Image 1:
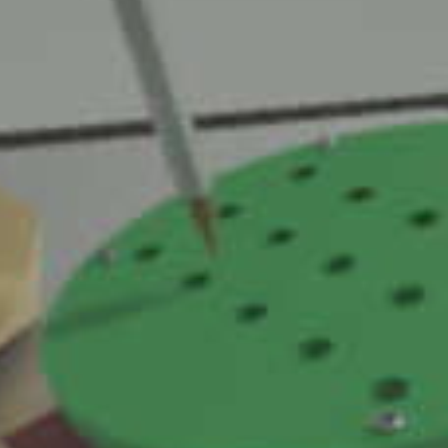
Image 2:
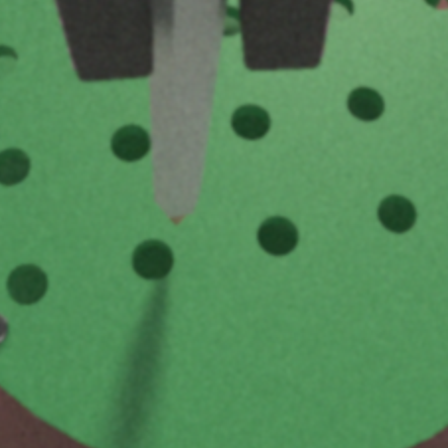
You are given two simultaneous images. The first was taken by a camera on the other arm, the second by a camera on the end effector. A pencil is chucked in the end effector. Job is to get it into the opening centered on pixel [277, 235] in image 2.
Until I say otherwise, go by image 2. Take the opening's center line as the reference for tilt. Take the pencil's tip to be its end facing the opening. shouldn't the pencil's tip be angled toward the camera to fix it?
yes
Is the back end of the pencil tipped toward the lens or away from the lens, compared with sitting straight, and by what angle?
Toward the lens, 2.4°
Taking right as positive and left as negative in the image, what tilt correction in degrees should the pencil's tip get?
1.9°
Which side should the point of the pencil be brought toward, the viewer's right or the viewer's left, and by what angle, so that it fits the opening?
The viewer's right, 1.9°
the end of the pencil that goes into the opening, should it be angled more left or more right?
right
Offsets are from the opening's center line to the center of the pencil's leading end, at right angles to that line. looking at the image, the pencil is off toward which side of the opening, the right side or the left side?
the left side
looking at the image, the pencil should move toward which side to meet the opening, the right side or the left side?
the right side
